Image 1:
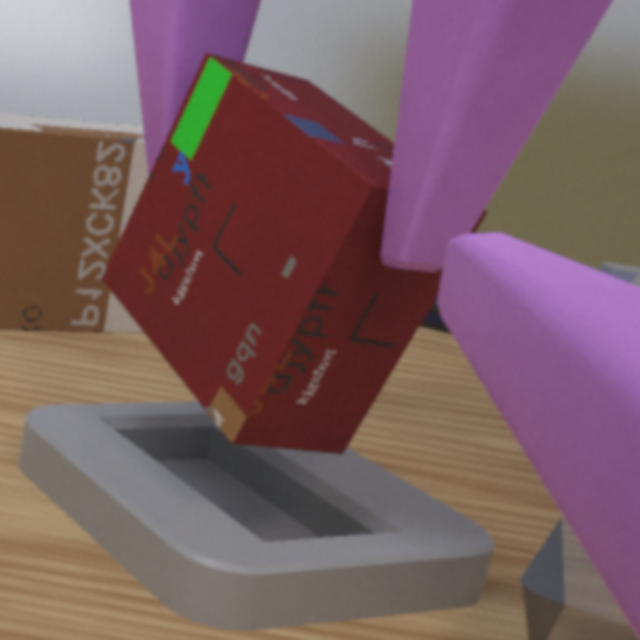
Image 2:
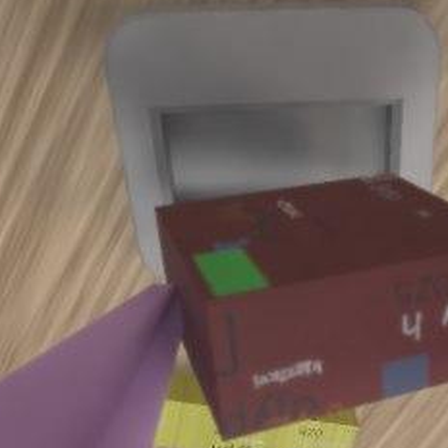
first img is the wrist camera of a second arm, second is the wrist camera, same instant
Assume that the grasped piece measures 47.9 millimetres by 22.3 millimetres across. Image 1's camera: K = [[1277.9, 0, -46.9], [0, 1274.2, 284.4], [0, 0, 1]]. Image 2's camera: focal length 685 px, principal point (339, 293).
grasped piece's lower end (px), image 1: (213, 362)
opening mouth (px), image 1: (237, 469)
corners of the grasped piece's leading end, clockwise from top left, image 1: (100, 279), (199, 295), (342, 455), (231, 444)
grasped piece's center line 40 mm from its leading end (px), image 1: (322, 153)
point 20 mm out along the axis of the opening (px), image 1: (258, 361)
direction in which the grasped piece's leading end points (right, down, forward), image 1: [-0.34, 0.84, 0.42]
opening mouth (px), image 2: (280, 165)
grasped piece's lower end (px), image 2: (283, 242)
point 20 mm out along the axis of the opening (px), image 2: (284, 202)
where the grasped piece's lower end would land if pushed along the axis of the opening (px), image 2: (280, 202)
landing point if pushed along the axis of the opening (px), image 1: (193, 469)

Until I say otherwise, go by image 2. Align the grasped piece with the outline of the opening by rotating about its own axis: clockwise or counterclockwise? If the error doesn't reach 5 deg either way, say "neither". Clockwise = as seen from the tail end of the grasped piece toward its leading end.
neither

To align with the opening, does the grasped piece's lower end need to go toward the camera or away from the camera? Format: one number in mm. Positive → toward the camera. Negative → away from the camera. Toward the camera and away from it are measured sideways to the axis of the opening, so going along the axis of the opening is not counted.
8.8

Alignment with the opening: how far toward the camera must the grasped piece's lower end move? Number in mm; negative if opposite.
8.8

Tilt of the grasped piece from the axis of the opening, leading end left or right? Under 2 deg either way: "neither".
left

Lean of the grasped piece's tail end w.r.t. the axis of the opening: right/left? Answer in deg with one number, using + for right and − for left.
16

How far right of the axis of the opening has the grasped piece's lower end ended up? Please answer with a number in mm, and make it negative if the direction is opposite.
-0.9

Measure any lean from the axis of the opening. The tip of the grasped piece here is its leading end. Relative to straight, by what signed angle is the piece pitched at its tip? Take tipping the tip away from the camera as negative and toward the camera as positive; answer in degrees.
-7°

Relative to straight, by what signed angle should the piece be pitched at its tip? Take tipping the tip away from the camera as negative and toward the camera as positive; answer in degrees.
+7°

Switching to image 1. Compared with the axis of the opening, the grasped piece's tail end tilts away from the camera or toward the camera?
toward

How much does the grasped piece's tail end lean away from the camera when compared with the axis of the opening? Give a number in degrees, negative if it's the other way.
-8
